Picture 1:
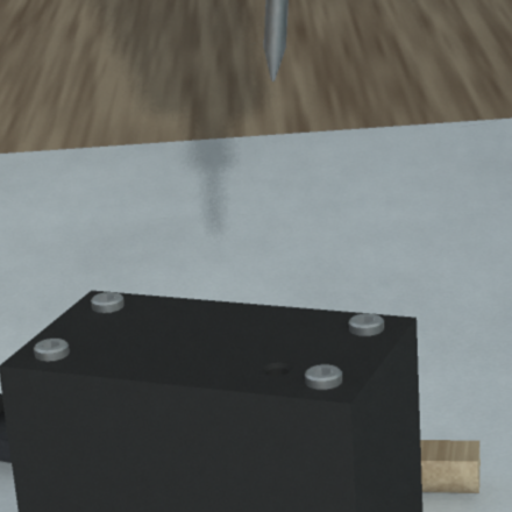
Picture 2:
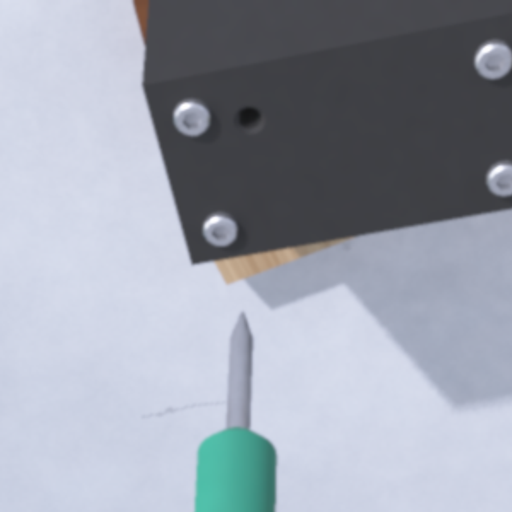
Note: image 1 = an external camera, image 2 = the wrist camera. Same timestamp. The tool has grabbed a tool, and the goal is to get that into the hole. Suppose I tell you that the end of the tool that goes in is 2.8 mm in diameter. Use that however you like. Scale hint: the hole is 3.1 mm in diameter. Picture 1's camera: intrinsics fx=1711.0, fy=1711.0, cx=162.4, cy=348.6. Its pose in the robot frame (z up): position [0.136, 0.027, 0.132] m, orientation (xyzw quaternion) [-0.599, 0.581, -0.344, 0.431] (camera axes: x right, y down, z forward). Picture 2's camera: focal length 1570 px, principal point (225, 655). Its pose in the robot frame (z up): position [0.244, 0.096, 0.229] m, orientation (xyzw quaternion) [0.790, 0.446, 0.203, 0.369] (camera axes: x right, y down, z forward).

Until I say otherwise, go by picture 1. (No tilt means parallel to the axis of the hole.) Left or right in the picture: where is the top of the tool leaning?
Right
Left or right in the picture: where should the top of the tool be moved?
Left
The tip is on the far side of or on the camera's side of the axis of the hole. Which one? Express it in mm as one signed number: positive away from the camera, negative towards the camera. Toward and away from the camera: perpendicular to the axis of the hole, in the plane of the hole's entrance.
1.2
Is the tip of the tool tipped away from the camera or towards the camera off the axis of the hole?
towards
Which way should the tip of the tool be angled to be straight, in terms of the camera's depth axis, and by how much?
Away from the camera, 7°
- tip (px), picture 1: (272, 81)
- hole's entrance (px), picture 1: (277, 369)
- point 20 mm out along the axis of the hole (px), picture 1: (267, 225)
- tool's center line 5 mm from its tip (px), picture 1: (275, 40)
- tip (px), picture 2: (242, 312)
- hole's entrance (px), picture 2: (249, 120)
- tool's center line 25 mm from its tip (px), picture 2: (236, 483)
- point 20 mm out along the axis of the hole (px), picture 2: (249, 207)
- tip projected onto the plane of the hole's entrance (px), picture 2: (242, 134)
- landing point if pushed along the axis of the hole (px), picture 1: (291, 364)
